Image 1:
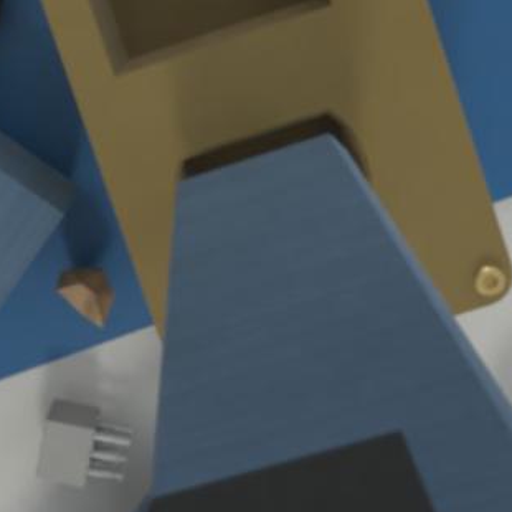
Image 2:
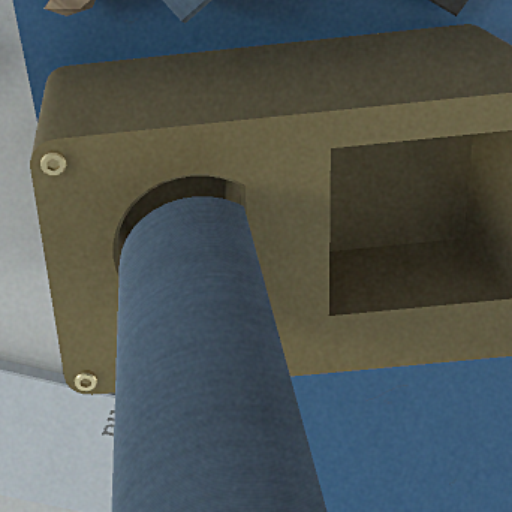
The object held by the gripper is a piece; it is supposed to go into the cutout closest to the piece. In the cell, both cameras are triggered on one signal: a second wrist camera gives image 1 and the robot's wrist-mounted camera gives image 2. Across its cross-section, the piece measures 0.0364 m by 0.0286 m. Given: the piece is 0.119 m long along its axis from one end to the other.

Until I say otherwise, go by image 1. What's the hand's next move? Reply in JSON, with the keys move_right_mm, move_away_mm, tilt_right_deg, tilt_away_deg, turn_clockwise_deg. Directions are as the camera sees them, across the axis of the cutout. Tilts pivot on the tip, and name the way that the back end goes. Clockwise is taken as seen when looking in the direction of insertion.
{"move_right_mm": 1.3, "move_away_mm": -0.4, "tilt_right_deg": 0, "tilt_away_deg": -2, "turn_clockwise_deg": 0}
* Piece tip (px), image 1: x=269, y=208
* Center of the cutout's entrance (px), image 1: x=272, y=189
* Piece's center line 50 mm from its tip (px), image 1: x=301, y=332
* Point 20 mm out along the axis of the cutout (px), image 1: x=280, y=219
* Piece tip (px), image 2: x=199, y=268
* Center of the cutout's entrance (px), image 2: x=196, y=249
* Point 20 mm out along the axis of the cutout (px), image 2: x=207, y=297
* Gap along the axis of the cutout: 10 mm
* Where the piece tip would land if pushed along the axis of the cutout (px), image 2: x=194, y=244
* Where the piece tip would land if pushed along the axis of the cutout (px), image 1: x=266, y=192
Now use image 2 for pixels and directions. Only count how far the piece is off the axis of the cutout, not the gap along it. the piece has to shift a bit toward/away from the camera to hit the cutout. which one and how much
away, 1 mm
